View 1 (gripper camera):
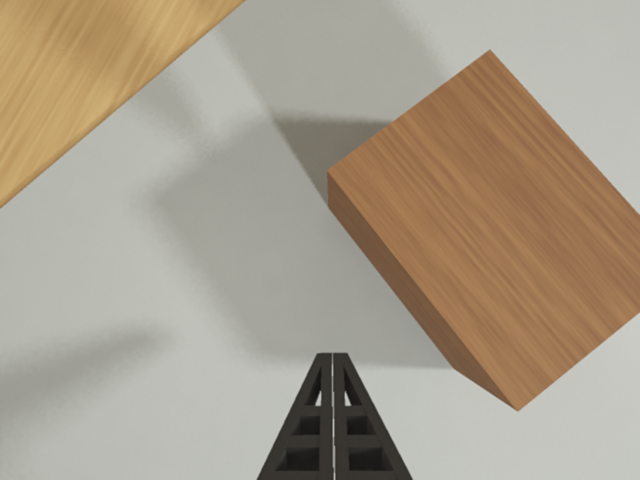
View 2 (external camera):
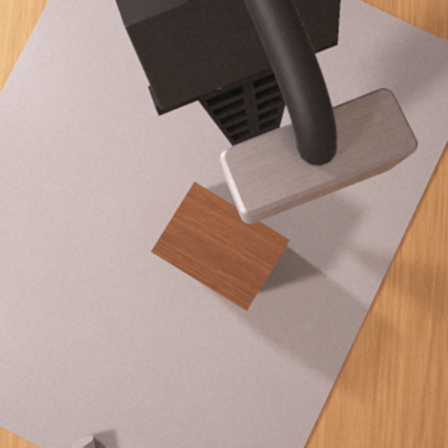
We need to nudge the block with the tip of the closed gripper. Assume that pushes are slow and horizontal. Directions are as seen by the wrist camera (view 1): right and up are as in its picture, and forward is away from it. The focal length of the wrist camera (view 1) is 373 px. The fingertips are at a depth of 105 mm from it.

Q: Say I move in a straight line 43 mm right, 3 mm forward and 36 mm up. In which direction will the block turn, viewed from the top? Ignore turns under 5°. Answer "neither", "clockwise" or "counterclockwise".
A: neither
